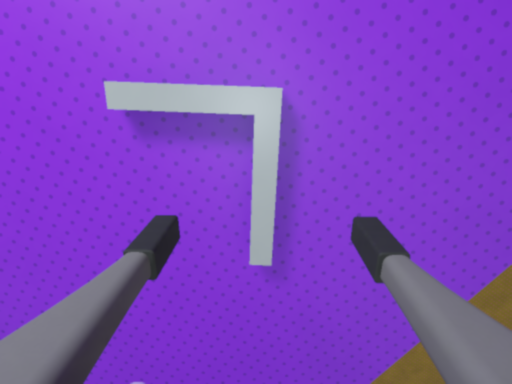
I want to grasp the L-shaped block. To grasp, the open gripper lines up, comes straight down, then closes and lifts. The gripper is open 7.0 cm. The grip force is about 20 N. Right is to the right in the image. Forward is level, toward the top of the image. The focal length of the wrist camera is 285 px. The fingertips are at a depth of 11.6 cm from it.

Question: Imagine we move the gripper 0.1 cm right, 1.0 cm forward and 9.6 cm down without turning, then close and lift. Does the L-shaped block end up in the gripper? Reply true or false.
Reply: false

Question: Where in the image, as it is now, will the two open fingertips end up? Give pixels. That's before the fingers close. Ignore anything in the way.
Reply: (217, 155) and (316, 155)

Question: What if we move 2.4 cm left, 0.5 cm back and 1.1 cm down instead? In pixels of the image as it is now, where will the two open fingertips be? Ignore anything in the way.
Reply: (133, 226) and (288, 227)

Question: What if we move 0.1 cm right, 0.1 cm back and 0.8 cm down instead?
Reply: (187, 220) and (348, 221)

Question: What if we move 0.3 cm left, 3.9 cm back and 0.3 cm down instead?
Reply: (181, 299) and (332, 302)

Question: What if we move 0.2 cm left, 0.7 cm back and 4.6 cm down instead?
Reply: (200, 202) and (323, 203)

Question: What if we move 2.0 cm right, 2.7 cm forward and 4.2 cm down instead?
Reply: (235, 144) and (372, 144)

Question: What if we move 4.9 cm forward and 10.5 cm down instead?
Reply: (215, 96) and (316, 95)

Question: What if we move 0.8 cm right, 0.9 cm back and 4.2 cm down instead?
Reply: (216, 207) and (341, 208)

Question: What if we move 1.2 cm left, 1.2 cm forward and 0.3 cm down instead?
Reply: (149, 197) and (321, 198)
